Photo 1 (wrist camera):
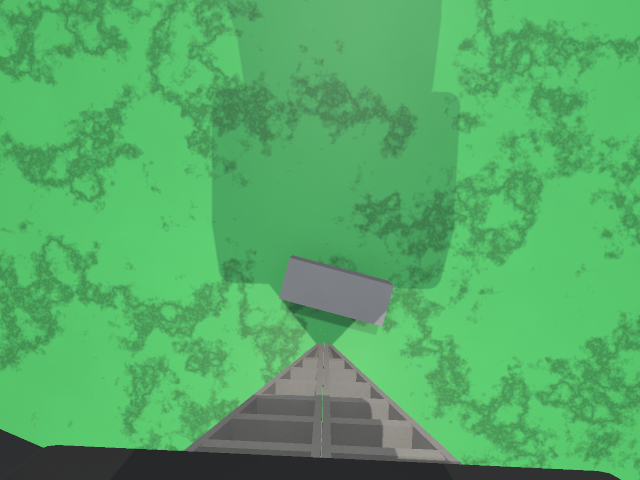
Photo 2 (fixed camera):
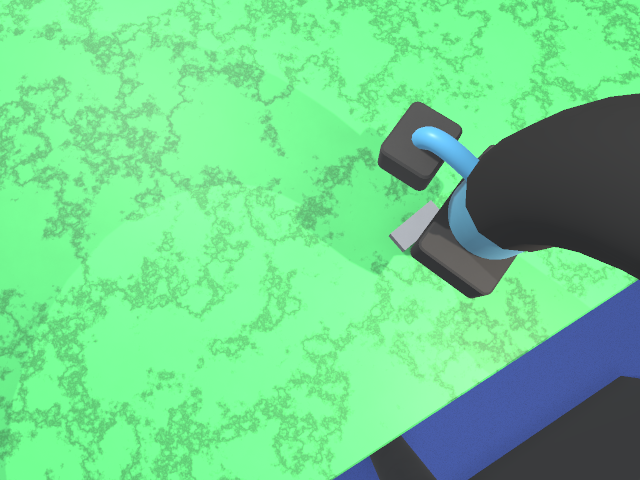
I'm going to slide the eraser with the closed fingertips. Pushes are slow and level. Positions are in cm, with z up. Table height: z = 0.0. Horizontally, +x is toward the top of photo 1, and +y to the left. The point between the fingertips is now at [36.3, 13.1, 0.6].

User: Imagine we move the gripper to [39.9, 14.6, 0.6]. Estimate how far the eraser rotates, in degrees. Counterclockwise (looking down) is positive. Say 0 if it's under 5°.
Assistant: -26

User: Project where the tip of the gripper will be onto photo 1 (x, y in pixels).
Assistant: [294, 280]

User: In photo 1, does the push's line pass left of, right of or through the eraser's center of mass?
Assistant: Left of it
